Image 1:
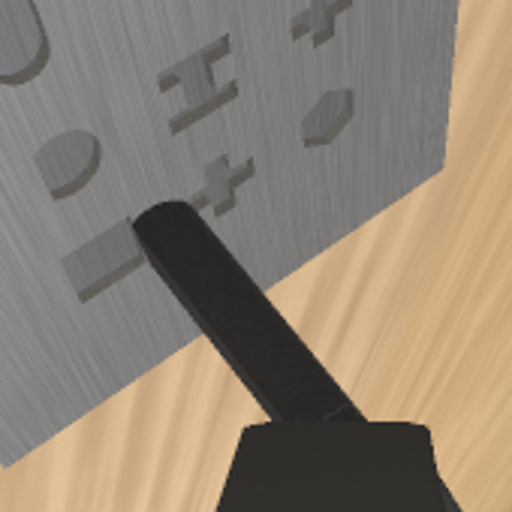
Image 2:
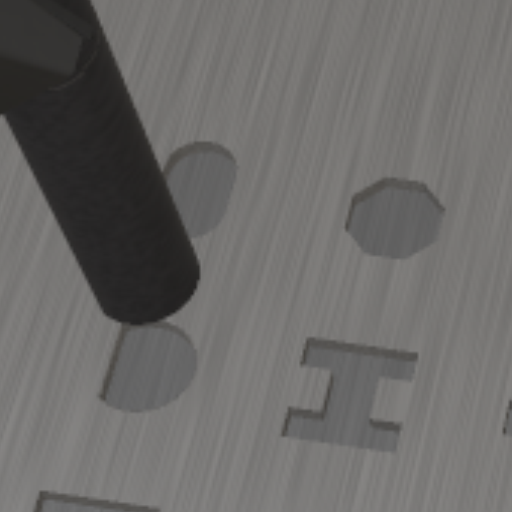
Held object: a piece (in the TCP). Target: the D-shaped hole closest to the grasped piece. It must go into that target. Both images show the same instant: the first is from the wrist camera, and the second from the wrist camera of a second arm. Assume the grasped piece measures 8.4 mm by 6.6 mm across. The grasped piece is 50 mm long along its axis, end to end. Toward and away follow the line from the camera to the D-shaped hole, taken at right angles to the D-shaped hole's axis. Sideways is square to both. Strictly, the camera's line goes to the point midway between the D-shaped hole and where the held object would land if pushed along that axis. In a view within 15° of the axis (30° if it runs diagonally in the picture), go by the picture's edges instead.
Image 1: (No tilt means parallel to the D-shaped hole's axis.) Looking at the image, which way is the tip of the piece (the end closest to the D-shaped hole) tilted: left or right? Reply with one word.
right
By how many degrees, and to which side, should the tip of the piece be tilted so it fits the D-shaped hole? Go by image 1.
3° to the left
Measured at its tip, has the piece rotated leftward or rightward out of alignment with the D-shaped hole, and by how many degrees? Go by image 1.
Rightward, 3°
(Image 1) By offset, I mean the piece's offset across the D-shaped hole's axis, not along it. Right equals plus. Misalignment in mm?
3 mm
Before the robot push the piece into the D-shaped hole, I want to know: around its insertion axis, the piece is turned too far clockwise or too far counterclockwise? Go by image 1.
Too far counterclockwise
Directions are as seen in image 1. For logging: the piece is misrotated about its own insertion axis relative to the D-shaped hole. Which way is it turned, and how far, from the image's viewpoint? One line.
counterclockwise 4 degrees
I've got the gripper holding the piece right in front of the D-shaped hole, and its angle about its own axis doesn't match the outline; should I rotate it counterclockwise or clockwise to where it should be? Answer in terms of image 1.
Rotate it 4° clockwise.
